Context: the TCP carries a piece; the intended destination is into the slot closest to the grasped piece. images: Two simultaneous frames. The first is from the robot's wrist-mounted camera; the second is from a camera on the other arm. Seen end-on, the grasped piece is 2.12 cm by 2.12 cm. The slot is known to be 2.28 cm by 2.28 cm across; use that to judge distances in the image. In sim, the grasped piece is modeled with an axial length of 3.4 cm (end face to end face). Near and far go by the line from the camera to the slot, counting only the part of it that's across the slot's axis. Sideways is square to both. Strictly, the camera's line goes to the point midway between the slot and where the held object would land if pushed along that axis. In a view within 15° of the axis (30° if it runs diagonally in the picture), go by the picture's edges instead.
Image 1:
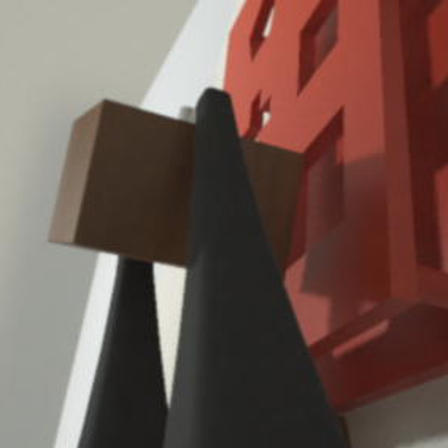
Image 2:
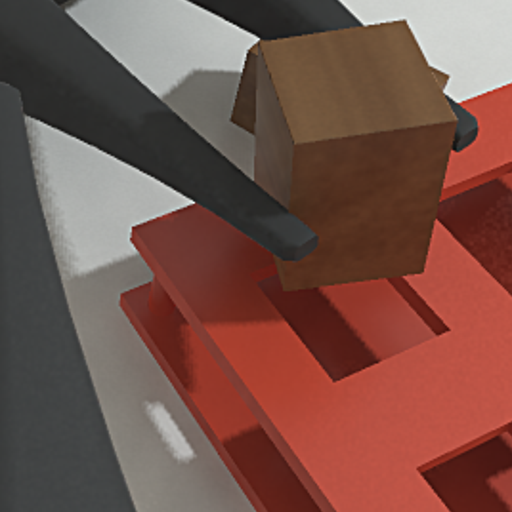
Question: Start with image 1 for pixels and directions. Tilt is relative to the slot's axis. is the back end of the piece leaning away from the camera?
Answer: no
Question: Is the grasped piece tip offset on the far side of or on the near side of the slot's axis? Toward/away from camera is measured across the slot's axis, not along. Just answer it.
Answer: Near side
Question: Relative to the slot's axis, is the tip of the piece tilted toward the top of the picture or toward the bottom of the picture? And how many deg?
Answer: 0 degrees
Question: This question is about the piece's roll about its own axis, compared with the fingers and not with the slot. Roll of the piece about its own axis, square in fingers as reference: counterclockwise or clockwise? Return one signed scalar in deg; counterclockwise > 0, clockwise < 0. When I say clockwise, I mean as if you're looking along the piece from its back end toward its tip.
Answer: -30
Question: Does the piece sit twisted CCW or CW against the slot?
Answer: It sits twisted 22° CW.
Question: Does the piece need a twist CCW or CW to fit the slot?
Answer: It needs a 22° twist CCW.
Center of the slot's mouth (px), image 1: [314, 189]
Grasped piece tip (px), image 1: [263, 220]
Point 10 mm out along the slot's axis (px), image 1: [262, 176]
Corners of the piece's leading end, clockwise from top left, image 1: [246, 166], [305, 154], [284, 286], [226, 277]
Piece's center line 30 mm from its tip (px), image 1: [97, 181]
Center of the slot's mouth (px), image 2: [347, 301]
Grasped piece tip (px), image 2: [334, 231]
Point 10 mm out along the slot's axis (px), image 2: [363, 265]
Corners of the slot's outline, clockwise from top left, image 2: [248, 273], [359, 228], [450, 330], [334, 382]
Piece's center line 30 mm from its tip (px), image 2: [349, 99]
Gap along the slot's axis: 8.9 mm
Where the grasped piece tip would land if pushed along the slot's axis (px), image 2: [321, 263]
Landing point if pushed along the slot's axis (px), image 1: [311, 232]
